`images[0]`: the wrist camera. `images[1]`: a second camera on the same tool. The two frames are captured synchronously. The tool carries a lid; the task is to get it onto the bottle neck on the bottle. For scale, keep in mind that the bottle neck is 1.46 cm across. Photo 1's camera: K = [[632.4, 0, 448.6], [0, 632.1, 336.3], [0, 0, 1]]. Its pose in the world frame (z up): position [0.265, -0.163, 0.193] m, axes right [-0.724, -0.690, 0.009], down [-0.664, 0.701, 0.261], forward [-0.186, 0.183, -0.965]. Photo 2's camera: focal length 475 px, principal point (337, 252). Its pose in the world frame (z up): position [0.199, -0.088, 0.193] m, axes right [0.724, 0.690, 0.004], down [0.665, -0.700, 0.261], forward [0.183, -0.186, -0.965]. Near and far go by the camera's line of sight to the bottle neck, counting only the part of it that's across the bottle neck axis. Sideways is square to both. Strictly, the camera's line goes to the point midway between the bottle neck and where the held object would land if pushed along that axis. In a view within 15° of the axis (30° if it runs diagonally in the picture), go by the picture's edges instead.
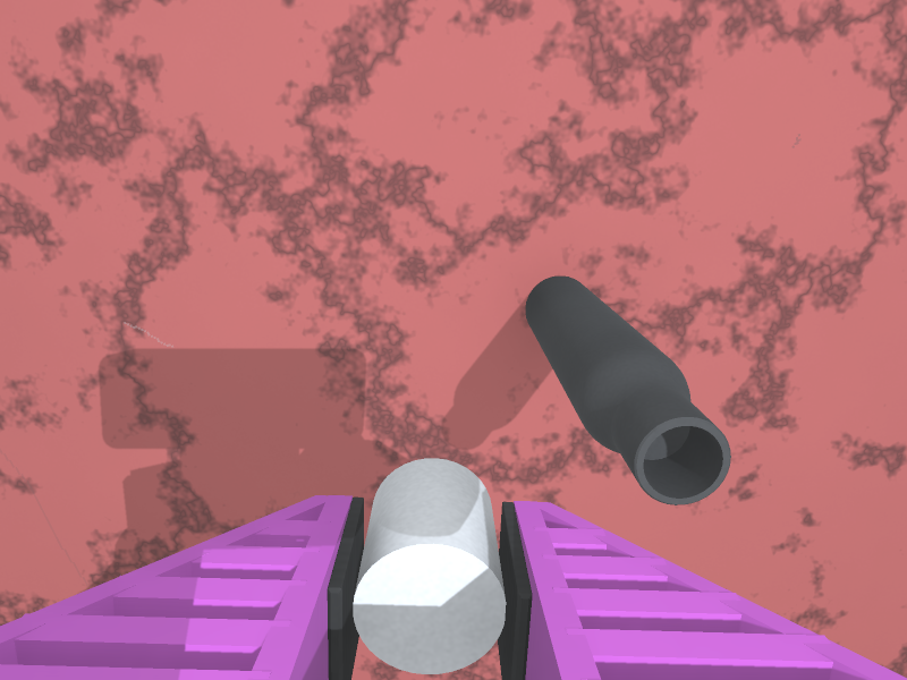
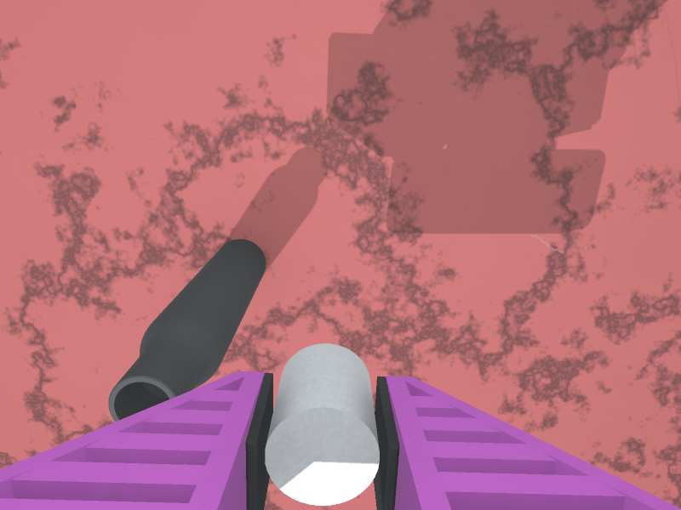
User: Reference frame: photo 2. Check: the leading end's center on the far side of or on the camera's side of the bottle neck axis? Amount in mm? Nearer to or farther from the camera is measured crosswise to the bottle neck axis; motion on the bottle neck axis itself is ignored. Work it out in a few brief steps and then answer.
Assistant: Photo 2: leading end at (325, 383), bottle neck at (143, 407)
Photo 1: leading end at (432, 511), bottle neck at (683, 462)
Let g be the gap along the axis, d the offset away from photo 2's camera, and s the offset to the right in photo 2
s ≈ 32.7 mm
In photo 2 it looks -19.9 mm out along the axis: 0.62 g + 0.76 d - 0.18 s = -19.9
In photo 1 it looks -14.8 mm out along the axis: 0.54 g - 0.4 d - 0.74 s = -14.8
Solving: g = 2.3 mm, d = -20.3 mm
Final answer: 20.3 mm to the camera's side

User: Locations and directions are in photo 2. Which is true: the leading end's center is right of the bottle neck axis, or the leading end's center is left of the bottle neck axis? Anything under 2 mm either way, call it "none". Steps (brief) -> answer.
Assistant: Leading end at (325, 383), bottle neck at (143, 407)
Gap along the axis ≈ 2.2 mm
Pushed straight on, it lands at (325, 378)
Its miss has a component of 160.1 px right
Scale that way ≈ 4.9 px/mm
Offset = 160.1 / 4.9 = 32.7 mm
Final answer: right
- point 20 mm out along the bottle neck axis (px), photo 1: (744, 538)
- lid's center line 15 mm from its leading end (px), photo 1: (430, 574)
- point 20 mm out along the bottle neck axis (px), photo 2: (96, 476)
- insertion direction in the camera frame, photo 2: [0.00, -0.26, 0.97]
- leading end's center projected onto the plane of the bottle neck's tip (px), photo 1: (432, 504)
